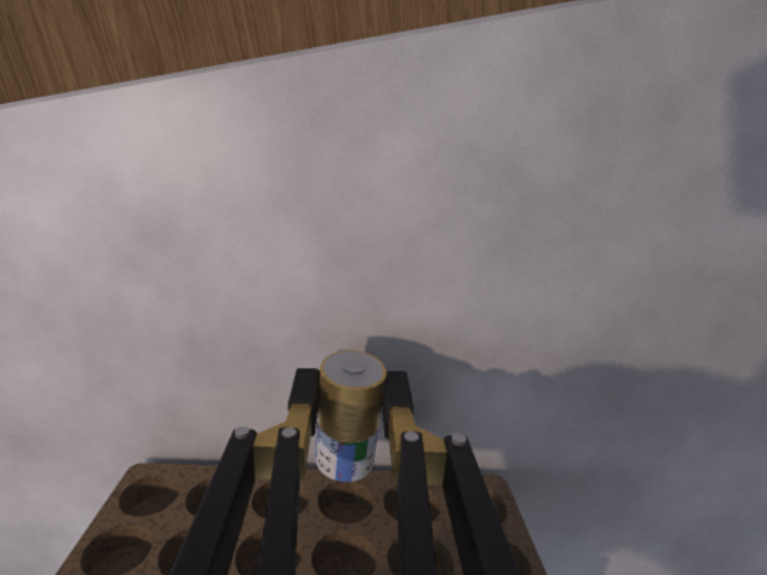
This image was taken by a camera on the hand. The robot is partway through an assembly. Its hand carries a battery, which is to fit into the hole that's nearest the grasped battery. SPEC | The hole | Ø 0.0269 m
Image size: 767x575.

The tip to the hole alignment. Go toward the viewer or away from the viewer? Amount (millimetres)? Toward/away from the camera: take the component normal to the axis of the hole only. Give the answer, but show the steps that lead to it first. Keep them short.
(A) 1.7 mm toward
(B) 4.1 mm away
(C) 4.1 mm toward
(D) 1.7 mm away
Tip at [344, 458], hole at [346, 501]
Gap along the axis ≈ 25.8 mm
Pushed straight in, it lands at [343, 503]
Its miss has a component of 2.7 px toward the viewer
Scale that way ≈ 1.59 px/mm
Offset = 2.7 / 1.59 = 1.7 mm
Answer: D
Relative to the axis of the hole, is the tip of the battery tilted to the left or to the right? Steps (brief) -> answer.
Tip at [344, 458]
50 mm back along its center line: [353, 368]
If it were straight, that would be at [347, 358]
The difference has a component of 6.0 px to the right
At about 2.51 px/mm, that's 6.0 / 2.51 = 2.4 mm
Its rear end leans asin(2.4 / 50) = 3° that way, so its tip points to the left
Answer: left
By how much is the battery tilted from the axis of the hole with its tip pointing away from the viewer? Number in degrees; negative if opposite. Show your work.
If it were straight, the battery would be seen about 51° from end-on
It's seen about 43° from end-on
Its rear end leans 51 - 43 = 8° toward the viewer, so its tip points away from the viewer
Answer: 8
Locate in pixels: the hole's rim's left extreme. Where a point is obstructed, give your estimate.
[317, 500]
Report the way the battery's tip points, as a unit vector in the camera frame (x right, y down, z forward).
[-0.07, 0.86, 0.50]
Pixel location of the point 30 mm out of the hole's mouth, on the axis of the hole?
[347, 448]
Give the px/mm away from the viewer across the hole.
1.6
